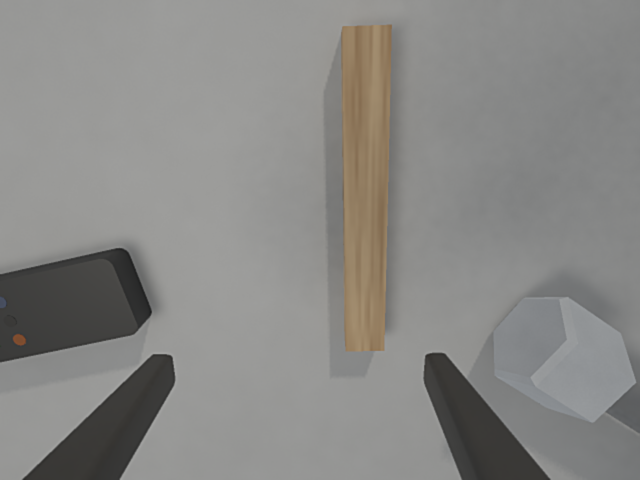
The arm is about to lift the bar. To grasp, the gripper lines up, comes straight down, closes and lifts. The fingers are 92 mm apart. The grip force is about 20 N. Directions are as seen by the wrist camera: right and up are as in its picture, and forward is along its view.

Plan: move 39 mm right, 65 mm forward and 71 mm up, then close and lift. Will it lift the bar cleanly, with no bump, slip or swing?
Yes.

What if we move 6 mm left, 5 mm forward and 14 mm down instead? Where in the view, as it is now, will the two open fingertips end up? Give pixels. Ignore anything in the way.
[164, 399] and [405, 399]

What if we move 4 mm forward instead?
[178, 364] and [420, 363]
